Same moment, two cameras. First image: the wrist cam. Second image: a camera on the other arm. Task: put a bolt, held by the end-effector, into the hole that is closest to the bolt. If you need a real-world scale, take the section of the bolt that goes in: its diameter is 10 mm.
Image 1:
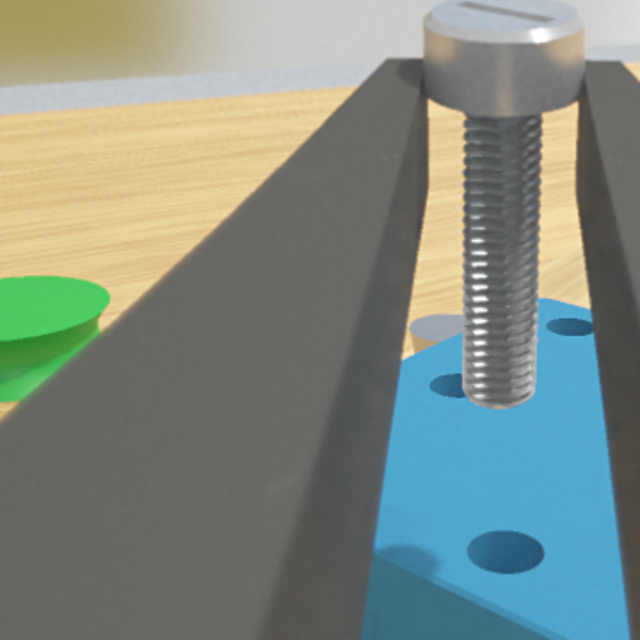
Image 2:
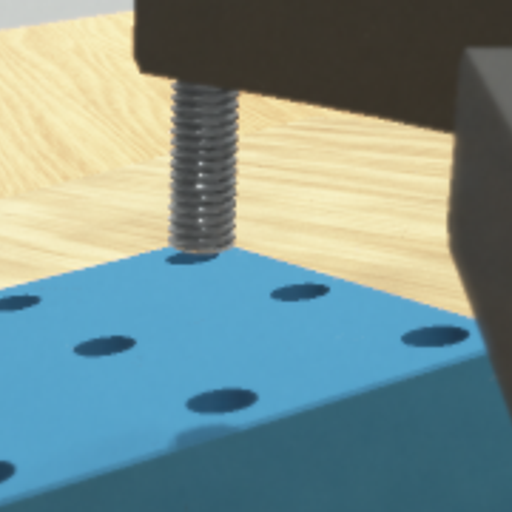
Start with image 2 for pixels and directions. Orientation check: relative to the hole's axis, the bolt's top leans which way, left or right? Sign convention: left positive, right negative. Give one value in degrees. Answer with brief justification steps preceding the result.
Lower end at [201, 244]
20 mm back along its center line: [204, 108]
If it were straight, that would be at [184, 107]
The difference has a component of 20.0 px right
At about 7.14 px/mm, that's 20.0 / 7.14 = 2.8 mm
Its top leans asin(2.8 / 20) = 8° that way, so its lower end points left
=> -8

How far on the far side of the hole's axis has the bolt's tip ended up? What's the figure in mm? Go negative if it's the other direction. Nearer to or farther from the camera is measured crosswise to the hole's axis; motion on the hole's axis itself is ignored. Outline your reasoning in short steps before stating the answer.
Image 2: lower end at [201, 244], hole at [221, 401]
Image 1: lower end at [499, 389], hole at [505, 551]
Let g be the gap along the axis, d the offset away from image 2's camera, and s the offset to the right in image 2
s ≈ -0.1 mm
In image 2 it looks 22.5 mm out along the axis: 0.94 g + 0.33 d = 22.5
In image 1 it looks -1.6 mm across the axis (right is positive): 0.89 d + 0.46 s = -1.6
Solving: g = 24.5 mm, d = -1.7 mm
=> -1.7

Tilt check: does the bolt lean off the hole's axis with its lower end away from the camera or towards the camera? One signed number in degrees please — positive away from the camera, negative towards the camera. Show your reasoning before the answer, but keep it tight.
If it were straight, the bolt would be seen about 76° from end-on
It's seen about 72° from end-on
Its top leans 76 - 72 = 4° towards the camera, so its lower end points away from the camera
=> 4

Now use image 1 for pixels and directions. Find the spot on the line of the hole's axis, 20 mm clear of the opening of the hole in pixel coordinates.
[509, 418]

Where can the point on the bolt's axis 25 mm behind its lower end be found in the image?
[501, 219]

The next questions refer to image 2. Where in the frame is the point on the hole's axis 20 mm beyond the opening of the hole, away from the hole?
[205, 270]

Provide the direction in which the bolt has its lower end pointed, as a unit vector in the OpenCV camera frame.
[-0.01, 0.96, 0.30]

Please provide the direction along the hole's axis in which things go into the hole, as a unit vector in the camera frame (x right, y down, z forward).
[0.13, 0.97, 0.21]

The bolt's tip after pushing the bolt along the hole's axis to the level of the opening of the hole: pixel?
[221, 404]

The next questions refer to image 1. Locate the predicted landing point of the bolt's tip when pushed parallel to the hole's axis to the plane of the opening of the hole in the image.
[494, 553]
